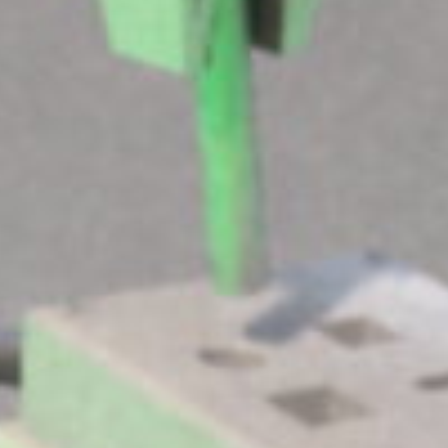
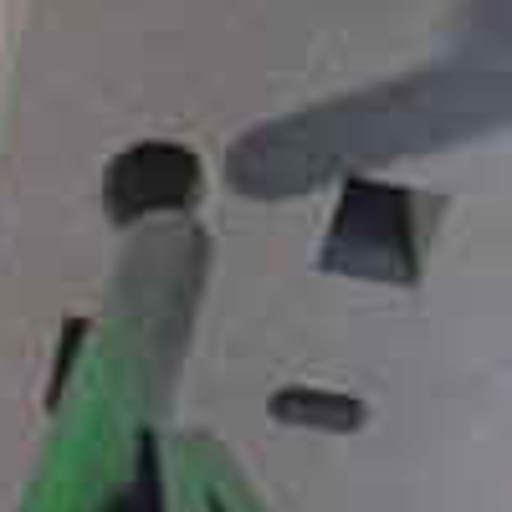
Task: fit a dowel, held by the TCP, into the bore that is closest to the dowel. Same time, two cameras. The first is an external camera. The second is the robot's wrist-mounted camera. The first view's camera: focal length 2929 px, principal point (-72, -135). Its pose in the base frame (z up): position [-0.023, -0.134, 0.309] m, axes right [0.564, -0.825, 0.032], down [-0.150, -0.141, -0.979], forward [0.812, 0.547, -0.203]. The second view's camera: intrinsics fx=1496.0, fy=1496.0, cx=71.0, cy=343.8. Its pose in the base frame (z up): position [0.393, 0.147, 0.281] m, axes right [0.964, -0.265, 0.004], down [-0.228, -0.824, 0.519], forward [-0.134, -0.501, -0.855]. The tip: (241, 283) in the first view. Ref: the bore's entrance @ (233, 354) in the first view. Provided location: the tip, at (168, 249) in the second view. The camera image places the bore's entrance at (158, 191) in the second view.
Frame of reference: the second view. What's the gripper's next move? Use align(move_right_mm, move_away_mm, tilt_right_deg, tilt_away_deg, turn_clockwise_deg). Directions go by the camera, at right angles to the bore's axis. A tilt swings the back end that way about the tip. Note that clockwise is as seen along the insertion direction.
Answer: align(-0.2, -0.7, 13, 0, 0)
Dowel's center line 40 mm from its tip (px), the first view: (222, 61)
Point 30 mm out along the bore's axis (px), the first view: (243, 179)
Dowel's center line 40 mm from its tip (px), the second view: (88, 491)
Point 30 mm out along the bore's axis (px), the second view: (176, 333)
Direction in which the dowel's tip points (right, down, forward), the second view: [0.21, -0.53, 0.82]
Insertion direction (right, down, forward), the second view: [0.00, -0.52, 0.86]
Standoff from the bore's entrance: 12 mm
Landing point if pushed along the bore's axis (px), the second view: (161, 196)
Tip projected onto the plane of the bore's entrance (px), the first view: (237, 355)

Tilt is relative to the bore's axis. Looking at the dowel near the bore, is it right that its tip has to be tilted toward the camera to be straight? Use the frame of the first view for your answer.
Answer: Yes

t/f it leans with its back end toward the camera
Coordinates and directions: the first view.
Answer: true
